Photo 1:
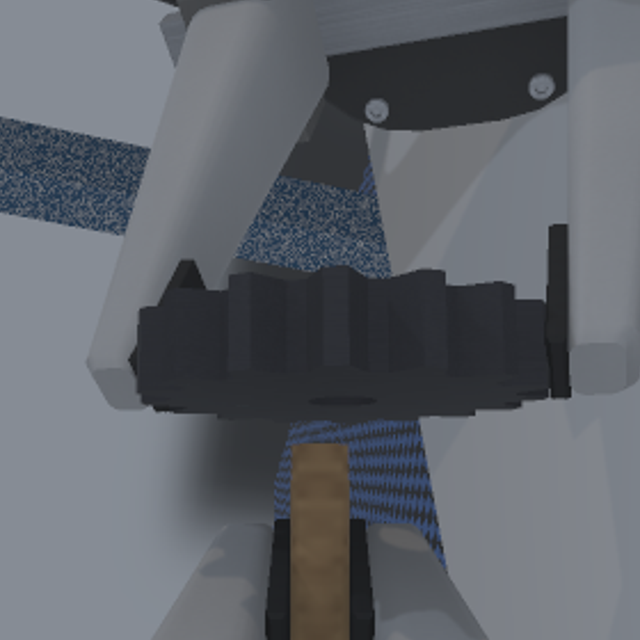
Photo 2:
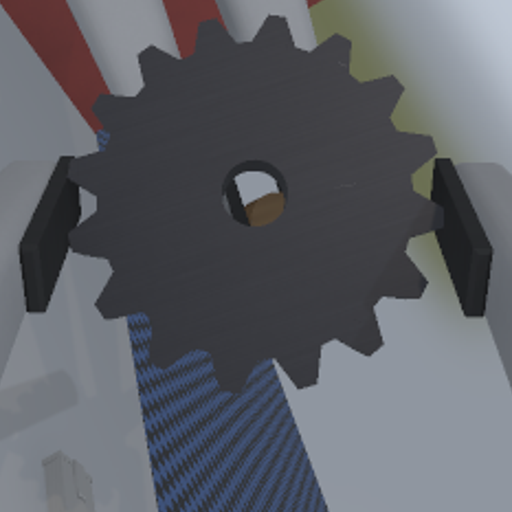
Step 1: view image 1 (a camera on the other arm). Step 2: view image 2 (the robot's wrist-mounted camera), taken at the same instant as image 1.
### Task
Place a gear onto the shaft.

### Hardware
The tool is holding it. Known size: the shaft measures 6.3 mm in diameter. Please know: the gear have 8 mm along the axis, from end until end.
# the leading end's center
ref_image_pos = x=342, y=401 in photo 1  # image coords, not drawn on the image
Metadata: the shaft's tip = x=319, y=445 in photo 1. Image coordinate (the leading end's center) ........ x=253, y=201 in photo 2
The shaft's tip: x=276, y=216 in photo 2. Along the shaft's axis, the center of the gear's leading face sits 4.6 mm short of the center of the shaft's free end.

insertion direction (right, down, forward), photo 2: [0.02, 0.29, 0.96]
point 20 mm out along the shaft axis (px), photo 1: x=319, y=264
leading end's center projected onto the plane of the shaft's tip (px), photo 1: x=342, y=444
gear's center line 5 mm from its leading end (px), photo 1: x=342, y=355
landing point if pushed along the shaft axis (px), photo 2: x=253, y=206
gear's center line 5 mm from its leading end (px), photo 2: x=254, y=196
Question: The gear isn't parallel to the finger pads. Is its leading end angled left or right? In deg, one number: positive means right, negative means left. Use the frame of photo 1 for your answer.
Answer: 1
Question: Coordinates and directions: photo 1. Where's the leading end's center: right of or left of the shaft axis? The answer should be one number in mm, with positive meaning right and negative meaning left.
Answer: 2.4
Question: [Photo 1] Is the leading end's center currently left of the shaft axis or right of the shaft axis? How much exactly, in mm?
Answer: right, 2.4 mm
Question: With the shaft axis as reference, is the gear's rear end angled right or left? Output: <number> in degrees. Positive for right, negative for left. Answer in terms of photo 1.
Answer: 0
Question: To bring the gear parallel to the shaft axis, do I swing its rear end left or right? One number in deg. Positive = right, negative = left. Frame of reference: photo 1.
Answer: 0
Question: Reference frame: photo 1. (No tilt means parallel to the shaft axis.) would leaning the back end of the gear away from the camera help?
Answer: no
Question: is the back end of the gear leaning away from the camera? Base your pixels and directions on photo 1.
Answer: yes
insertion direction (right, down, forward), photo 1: [0.00, 1.00, -0.09]
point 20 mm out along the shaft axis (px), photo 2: x=281, y=192
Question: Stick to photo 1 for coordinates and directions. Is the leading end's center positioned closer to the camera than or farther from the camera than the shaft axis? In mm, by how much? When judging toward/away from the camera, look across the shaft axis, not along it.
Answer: closer, 2.1 mm
